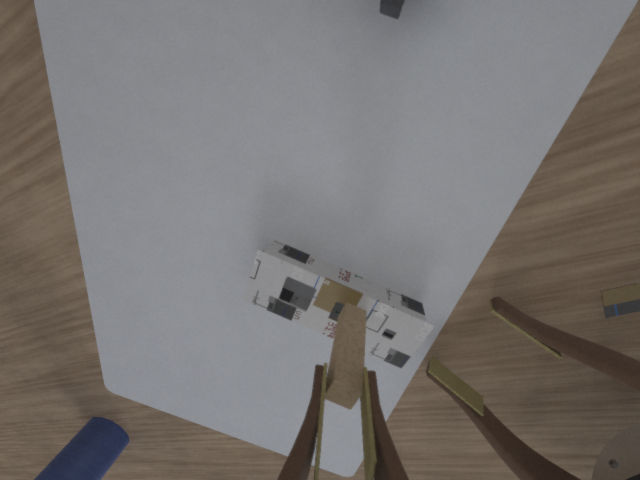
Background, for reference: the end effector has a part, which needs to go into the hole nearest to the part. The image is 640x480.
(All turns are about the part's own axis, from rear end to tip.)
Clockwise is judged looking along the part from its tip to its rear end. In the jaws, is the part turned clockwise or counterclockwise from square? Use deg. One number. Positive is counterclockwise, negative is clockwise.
18
